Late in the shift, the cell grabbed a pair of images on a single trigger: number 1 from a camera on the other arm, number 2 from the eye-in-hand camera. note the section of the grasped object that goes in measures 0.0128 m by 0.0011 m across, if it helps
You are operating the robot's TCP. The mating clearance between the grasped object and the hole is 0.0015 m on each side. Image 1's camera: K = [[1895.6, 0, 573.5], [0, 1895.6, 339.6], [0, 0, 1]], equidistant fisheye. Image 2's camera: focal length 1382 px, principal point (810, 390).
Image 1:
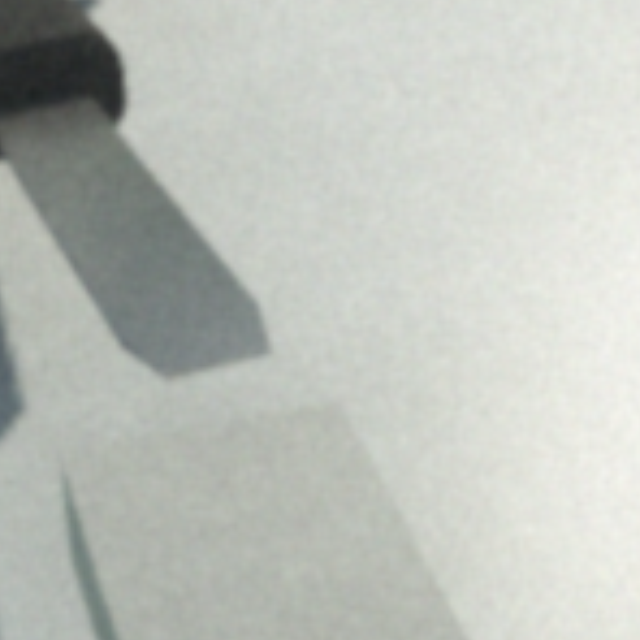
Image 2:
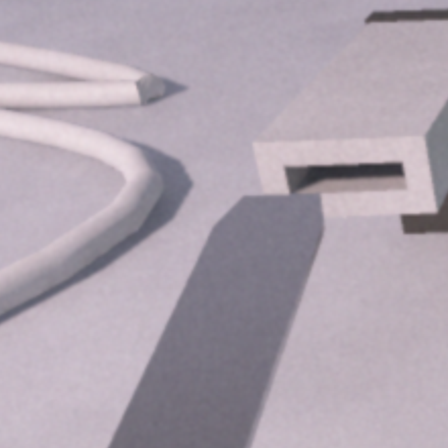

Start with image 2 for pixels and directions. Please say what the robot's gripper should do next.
Tilt the grasped object's back end 4° left and 7° up in the image, pivoting on its tip. Shift the grasped object 4.5 mm right and 2.1 mm down in the image. Then push it straight in.
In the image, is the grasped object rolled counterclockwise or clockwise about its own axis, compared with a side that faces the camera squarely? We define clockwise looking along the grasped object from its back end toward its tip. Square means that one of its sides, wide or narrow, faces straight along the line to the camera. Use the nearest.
counterclockwise
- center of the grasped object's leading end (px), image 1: (219, 364)
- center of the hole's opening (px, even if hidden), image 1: (204, 480)
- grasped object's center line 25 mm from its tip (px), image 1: (139, 254)
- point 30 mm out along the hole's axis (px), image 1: (126, 288)
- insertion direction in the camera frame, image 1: [0.39, 0.53, -0.76]
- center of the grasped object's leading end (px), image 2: (282, 196)
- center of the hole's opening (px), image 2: (346, 178)
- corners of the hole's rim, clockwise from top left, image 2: (283, 166), (402, 161), (407, 190), (289, 194)
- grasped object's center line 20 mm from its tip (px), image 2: (248, 278)
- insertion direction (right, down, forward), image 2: [-0.04, -0.48, 0.88]
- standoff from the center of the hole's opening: 12.2 mm
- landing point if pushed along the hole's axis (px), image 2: (309, 163)
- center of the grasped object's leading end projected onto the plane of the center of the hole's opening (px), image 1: (256, 447)
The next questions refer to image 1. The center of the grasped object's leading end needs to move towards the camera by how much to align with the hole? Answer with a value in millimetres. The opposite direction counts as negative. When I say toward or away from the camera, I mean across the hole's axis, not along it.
-0.9
